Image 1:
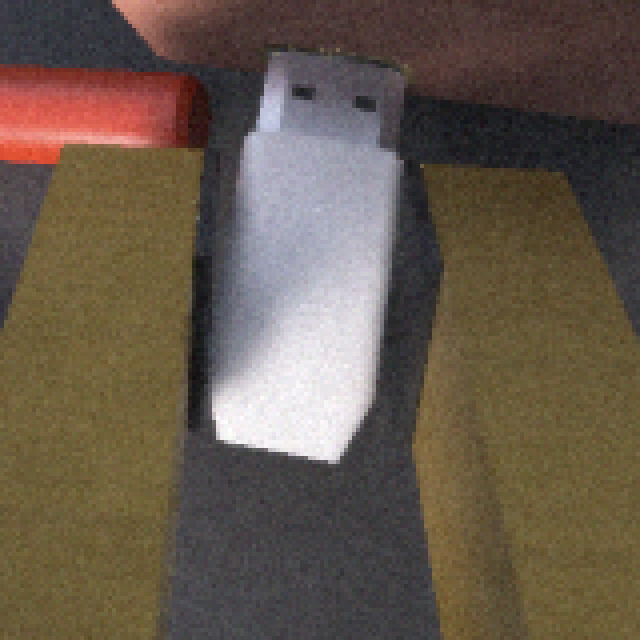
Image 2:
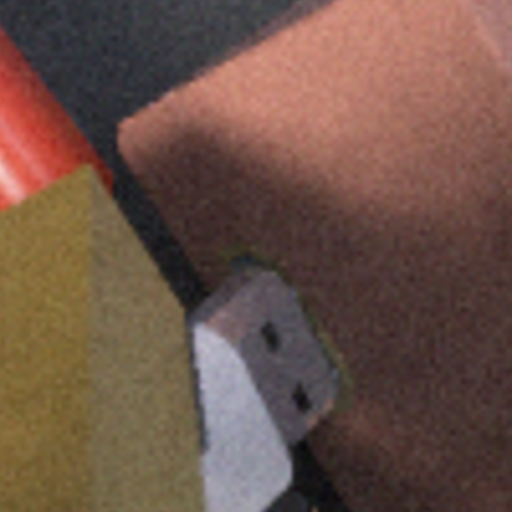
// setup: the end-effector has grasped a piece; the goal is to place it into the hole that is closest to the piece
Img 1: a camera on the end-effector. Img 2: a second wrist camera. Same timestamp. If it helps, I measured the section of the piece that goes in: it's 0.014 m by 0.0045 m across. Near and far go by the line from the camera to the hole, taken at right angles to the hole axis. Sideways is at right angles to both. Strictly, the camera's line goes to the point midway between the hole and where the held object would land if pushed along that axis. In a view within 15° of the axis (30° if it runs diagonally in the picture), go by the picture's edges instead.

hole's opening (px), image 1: [332, 61]
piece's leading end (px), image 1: [338, 64]
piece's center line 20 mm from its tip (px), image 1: [307, 257]
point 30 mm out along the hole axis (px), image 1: [272, 352]
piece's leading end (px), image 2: [297, 336]
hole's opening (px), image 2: [291, 327]
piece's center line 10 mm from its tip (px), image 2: [221, 408]
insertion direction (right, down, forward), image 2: [0.72, -0.51, 0.46]
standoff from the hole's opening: 0.4 mm
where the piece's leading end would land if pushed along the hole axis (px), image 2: [301, 333]
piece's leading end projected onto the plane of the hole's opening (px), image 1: [338, 60]

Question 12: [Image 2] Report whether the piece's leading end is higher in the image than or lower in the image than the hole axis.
lower

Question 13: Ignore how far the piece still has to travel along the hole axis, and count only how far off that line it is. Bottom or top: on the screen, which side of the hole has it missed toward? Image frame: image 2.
bottom

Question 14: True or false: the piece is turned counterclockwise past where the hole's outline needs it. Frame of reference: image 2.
False

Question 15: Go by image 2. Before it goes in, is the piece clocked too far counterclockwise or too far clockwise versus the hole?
clockwise

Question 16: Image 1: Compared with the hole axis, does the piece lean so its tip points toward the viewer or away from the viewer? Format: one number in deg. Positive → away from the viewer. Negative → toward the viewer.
0
